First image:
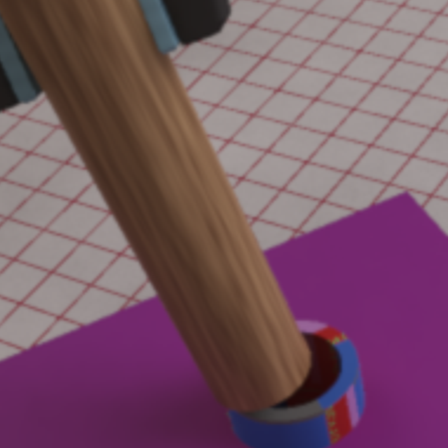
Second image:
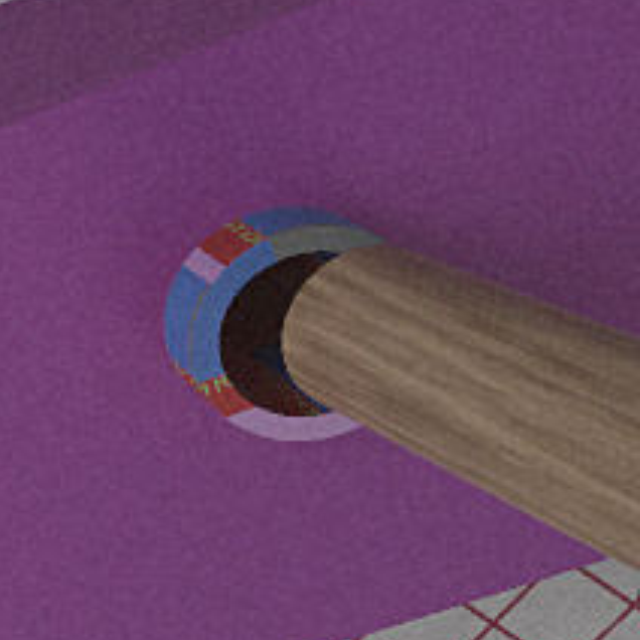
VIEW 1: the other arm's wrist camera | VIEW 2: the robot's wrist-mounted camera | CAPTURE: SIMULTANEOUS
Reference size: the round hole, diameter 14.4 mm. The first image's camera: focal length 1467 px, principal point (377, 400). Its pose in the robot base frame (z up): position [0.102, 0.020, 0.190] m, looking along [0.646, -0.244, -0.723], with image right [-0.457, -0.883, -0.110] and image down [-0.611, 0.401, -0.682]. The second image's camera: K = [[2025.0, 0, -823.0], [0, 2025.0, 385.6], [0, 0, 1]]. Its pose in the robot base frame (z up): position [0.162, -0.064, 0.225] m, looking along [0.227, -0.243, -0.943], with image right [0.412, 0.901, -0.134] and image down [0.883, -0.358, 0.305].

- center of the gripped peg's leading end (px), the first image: (260, 371)
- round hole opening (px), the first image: (288, 369)
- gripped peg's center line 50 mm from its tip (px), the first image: (101, 62)
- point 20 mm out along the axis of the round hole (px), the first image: (263, 255)
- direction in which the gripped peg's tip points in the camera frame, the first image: [0.28, 0.65, 0.71]
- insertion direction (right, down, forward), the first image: [0.11, 0.68, 0.72]
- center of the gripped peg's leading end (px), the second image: (366, 327)
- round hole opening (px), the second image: (310, 335)
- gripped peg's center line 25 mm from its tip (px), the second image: (581, 425)
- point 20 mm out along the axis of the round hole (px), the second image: (418, 411)
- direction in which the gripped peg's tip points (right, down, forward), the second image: [-0.04, -0.30, 0.95]
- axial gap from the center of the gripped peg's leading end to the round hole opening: 0.0014 m
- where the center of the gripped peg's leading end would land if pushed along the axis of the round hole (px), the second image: (359, 323)
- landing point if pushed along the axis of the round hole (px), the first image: (262, 378)
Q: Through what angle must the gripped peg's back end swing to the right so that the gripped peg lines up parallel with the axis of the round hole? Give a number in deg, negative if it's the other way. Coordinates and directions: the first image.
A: 10.2
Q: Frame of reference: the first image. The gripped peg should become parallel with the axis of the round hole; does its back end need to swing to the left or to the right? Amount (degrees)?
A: right, 10.2 degrees
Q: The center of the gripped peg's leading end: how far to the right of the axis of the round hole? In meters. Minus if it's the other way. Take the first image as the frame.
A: -0.0037
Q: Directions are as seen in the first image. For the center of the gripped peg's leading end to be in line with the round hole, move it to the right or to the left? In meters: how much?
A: right, 0.0037 m
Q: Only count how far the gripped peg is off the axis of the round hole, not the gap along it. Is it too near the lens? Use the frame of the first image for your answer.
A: Yes
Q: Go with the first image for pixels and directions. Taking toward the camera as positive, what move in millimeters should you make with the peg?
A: -0.6 mm
